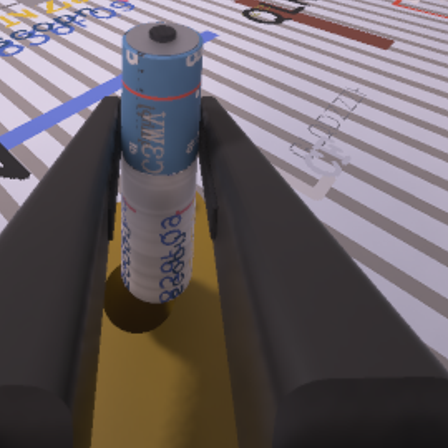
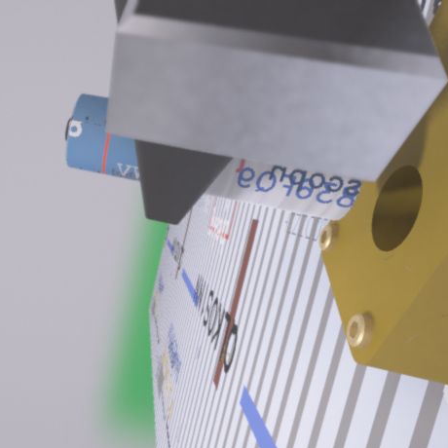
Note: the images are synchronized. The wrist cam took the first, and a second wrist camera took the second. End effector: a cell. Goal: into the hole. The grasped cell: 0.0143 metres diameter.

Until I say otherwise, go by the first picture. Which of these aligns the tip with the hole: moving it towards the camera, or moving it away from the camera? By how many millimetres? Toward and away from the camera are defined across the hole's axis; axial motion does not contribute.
1 mm away
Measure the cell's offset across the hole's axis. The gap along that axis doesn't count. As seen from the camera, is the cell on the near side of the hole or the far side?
near
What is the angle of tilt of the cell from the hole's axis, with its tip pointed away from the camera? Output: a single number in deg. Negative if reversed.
0
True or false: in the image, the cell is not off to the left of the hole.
True
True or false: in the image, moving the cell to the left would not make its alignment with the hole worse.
True
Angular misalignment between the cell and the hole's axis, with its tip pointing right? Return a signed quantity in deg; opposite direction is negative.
-1
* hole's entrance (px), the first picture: [139, 292]
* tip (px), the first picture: [156, 267]
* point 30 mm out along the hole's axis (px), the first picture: [138, 168]
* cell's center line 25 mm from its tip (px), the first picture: [159, 159]
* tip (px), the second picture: [348, 181]
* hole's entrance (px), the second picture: [394, 208]
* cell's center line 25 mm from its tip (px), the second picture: [204, 154]
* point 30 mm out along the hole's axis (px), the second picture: [217, 175]
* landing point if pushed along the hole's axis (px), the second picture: [395, 189]
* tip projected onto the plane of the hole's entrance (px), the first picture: [156, 297]
